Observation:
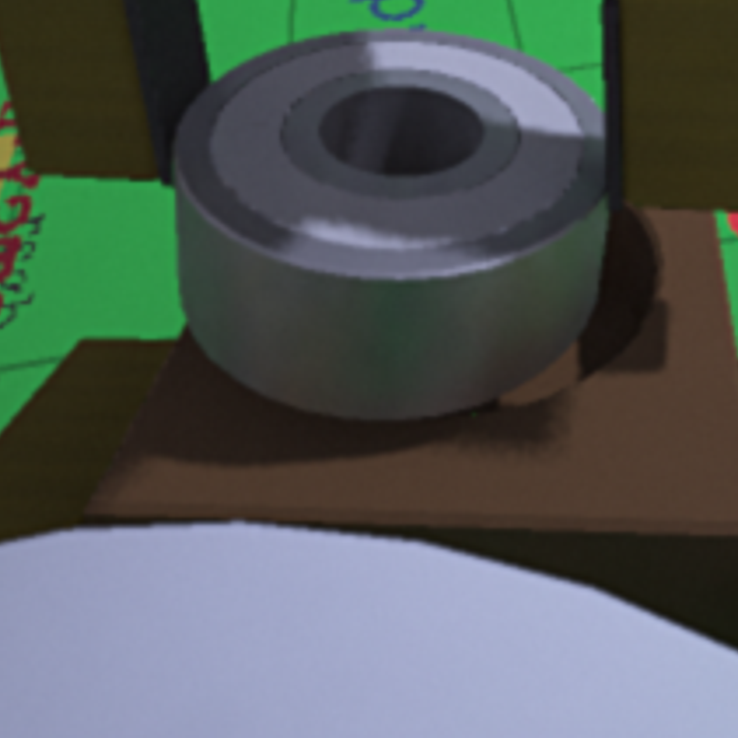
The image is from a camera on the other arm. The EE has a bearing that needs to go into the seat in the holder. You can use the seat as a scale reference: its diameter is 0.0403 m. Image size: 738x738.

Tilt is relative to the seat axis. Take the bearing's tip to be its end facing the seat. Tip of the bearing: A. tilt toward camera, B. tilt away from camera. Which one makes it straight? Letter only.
A
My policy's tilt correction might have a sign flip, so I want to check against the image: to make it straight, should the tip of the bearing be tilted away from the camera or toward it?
The tip should be tilted toward the camera.
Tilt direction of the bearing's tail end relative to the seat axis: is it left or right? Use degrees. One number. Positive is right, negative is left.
6
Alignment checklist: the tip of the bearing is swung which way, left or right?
left
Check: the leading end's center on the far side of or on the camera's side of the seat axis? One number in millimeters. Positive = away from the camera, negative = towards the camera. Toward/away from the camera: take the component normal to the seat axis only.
-4.3
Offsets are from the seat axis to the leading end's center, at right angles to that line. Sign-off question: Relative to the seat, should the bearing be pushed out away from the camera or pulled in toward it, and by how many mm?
Out away from the camera, 4.3 mm
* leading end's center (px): [395, 253]
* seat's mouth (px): [459, 256]
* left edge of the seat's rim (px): [256, 277]
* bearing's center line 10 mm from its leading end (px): [400, 166]
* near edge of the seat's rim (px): [474, 408]
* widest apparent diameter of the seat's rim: 402 px
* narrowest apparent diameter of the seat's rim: 260 px
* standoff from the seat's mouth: 4.4 mm
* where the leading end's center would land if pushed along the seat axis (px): [398, 291]
